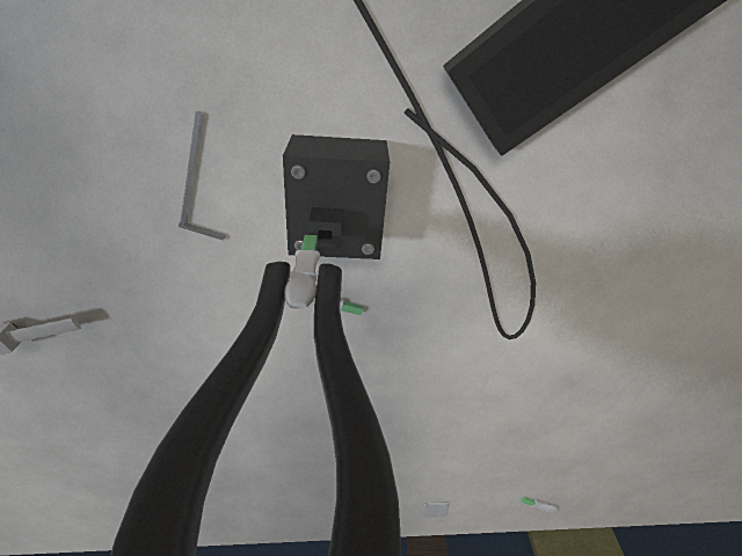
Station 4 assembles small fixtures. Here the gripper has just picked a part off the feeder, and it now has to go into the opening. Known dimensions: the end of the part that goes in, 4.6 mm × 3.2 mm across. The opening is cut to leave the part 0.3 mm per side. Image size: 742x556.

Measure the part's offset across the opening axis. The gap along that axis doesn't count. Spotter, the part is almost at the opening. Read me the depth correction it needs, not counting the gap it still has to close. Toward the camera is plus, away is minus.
+1.6 mm

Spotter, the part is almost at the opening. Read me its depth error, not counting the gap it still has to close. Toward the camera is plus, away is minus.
-1.6 mm

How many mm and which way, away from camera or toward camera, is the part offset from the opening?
1.6 mm away from the camera.

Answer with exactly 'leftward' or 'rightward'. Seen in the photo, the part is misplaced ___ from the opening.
leftward
